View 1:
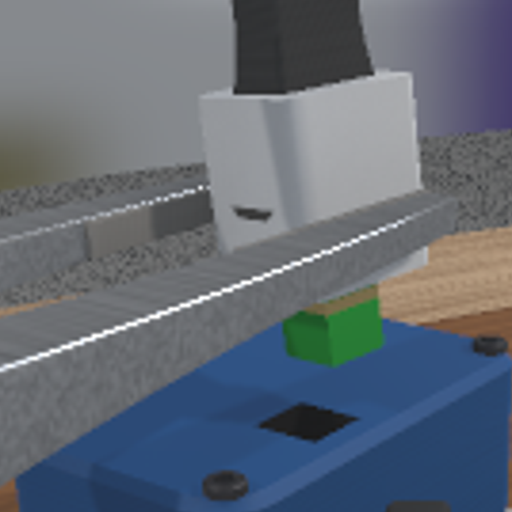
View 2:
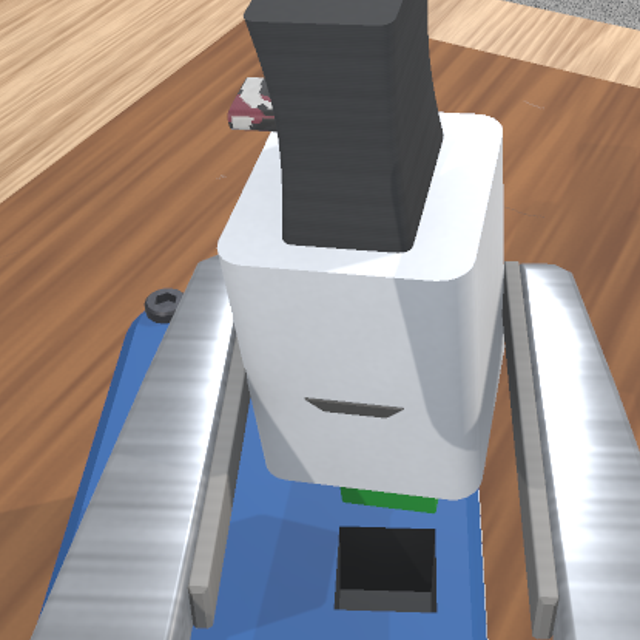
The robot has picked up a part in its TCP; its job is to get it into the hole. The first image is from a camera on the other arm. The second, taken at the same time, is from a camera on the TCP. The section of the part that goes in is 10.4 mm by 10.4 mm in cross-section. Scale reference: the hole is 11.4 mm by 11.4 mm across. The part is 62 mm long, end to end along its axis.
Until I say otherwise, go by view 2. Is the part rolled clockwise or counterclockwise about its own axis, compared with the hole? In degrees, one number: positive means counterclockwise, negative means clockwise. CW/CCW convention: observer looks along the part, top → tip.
-10
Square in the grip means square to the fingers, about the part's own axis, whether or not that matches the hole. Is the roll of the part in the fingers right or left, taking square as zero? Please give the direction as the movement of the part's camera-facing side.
Left
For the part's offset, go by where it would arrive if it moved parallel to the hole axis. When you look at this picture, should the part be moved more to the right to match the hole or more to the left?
left
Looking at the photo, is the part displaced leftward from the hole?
No
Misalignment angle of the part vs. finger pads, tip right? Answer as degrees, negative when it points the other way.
5
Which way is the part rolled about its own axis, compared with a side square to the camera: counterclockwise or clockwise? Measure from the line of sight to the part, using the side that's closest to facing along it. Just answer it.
Clockwise
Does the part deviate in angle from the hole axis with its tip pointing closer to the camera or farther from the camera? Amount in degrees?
3° farther
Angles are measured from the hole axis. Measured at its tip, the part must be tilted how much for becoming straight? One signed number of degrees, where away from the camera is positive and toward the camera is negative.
-3°
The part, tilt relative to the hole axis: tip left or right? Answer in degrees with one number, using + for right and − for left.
5
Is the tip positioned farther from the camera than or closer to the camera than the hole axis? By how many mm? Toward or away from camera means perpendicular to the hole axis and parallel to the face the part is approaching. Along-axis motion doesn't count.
5.8 mm farther
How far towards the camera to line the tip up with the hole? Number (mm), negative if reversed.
5.8
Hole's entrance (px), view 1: (307,421)
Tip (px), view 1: (335,351)
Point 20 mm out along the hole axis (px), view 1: (304,294)
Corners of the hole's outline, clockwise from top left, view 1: (254,425), (301,402), (360,418), (314,443)
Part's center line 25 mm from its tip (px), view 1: (316,189)
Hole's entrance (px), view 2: (386,568)
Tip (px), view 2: (398,472)
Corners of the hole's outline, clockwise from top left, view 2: (339,526), (435,529), (436,613), (333,609)
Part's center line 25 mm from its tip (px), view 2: (380,311)
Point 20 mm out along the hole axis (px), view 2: (389,448)
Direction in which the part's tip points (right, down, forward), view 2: [0.08, 0.76, 0.64]
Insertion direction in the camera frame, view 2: [-0.01, 0.79, 0.61]
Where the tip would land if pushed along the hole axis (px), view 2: (396,527)
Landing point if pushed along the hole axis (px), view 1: (336,411)
